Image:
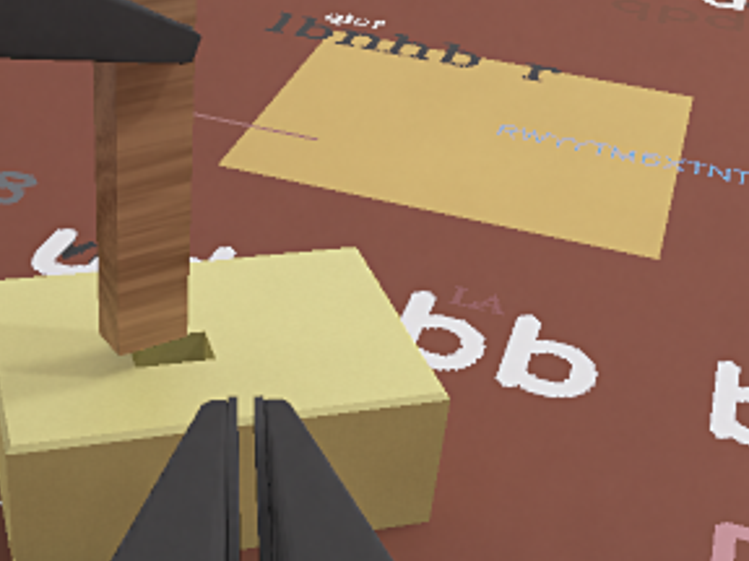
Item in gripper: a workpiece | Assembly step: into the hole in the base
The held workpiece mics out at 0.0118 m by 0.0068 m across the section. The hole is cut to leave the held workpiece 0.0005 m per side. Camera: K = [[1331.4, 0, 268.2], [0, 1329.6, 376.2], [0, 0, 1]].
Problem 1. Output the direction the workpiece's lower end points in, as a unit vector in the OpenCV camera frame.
[-0.06, 0.80, 0.59]
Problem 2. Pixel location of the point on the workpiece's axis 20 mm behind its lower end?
(143, 223)
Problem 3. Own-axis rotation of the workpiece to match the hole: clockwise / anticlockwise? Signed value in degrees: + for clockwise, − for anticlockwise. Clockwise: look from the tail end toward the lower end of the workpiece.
17
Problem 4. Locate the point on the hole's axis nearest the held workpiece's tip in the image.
(171, 328)
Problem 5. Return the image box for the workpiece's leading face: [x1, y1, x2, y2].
[98, 315, 187, 357]
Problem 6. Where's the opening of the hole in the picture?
(171, 349)
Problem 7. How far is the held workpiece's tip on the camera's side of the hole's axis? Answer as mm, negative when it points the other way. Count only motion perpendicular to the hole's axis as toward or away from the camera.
2
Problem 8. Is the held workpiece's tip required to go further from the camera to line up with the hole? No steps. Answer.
Yes
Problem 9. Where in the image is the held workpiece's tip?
(143, 336)
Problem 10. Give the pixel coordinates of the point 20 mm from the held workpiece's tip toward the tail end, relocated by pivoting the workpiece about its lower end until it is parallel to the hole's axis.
(143, 223)
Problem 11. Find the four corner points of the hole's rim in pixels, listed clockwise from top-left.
(126, 339), (204, 331), (216, 359), (135, 368)
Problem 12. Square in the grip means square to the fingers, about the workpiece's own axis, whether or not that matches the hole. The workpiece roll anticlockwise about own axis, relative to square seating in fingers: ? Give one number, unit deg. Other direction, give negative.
-7
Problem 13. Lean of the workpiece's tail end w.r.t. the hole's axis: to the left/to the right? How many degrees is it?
0 deg
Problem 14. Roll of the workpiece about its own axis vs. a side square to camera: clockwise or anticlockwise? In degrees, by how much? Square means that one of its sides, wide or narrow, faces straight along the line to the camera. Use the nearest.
28 deg anticlockwise
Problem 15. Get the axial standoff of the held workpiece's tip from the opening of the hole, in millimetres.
4
